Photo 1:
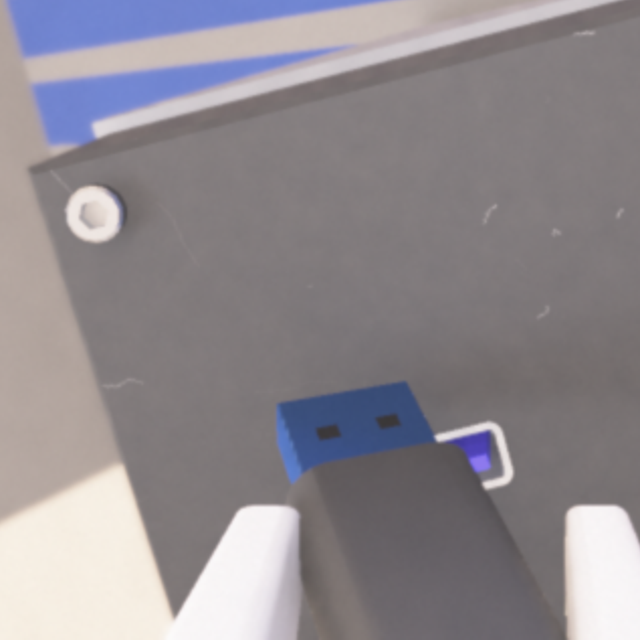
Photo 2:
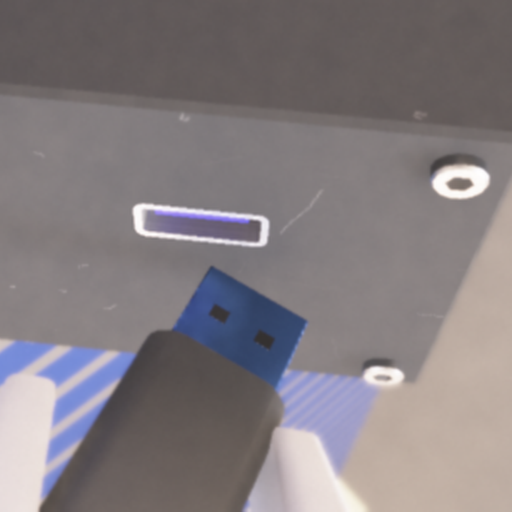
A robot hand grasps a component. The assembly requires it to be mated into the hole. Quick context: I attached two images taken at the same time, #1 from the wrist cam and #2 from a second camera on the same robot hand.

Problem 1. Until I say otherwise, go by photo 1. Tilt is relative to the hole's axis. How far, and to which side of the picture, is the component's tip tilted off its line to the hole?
24° to the left
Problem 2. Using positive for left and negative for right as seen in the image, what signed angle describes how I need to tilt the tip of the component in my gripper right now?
-24°
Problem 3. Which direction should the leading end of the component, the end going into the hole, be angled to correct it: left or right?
right
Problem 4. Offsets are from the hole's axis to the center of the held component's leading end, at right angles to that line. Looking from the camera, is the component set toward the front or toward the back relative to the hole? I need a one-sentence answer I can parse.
It is set toward the front.
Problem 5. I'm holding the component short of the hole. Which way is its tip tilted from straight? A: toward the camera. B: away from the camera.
A
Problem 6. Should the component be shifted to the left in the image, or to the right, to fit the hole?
It should be shifted to the right.
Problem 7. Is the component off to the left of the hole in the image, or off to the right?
It's off to the left.
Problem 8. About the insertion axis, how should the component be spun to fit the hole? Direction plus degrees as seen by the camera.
CCW 15°
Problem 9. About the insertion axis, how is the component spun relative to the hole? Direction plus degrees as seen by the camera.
CW 15°
